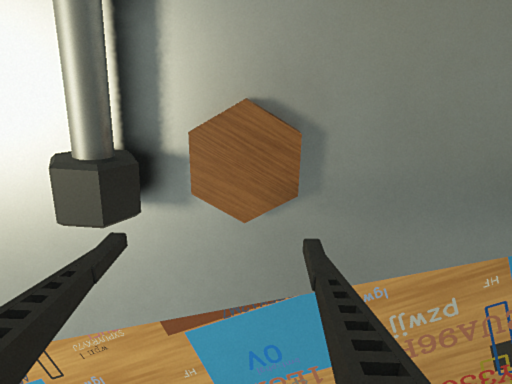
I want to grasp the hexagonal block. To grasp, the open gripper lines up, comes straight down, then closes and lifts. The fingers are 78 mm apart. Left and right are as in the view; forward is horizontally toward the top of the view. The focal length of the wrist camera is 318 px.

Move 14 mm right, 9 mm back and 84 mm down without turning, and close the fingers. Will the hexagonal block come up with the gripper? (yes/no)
no

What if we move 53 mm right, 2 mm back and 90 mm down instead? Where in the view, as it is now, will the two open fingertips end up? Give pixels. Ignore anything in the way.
[252, 184] and [361, 188]

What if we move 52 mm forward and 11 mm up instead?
[97, 124] and [313, 130]

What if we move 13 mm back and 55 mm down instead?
[165, 217] and [290, 221]

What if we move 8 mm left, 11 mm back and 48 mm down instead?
[147, 218] and [278, 222]

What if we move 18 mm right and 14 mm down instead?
[175, 226] and [336, 231]

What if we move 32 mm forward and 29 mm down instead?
[142, 154] and [298, 159]

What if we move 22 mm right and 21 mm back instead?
[180, 281] and [347, 286]
